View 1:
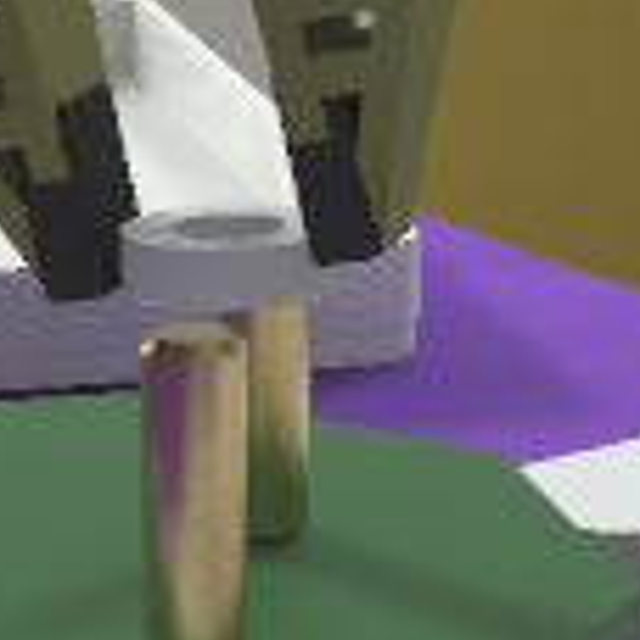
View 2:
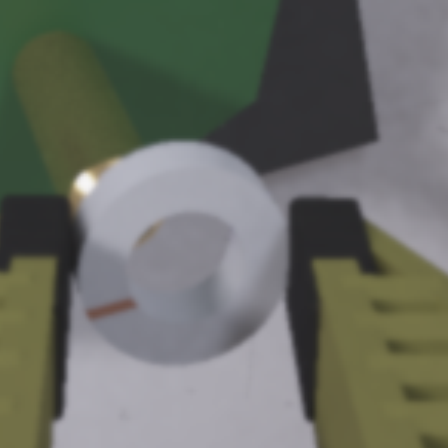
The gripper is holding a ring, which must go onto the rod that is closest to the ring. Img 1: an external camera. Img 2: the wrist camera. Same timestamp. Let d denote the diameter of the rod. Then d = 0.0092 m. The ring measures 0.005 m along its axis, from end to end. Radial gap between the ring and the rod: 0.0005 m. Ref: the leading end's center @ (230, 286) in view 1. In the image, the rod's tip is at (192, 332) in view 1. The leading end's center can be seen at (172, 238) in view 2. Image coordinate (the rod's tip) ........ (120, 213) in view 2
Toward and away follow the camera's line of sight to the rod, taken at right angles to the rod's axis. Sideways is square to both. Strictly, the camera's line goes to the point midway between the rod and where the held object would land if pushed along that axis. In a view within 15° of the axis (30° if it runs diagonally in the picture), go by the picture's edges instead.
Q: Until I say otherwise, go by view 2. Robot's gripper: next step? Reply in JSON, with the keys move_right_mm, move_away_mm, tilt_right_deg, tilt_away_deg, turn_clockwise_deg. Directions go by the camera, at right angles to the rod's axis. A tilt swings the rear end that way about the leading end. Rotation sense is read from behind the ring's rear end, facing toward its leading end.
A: {"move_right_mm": -3.1, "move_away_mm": -1.8, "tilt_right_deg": 1, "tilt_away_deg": 2, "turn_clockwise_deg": 0}
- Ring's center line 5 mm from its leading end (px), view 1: (228, 229)
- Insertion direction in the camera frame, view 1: [0.00, 0.96, 0.29]
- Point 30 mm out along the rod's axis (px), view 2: (213, 413)
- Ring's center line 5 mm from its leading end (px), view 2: (185, 266)
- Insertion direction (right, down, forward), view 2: [-0.23, -0.29, 0.93]
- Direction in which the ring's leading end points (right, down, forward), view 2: [-0.19, -0.26, 0.95]
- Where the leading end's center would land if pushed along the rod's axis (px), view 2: (160, 213)
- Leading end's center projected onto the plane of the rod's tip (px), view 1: (230, 337)
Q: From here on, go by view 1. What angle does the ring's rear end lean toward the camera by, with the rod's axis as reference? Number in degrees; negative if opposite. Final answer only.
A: -2
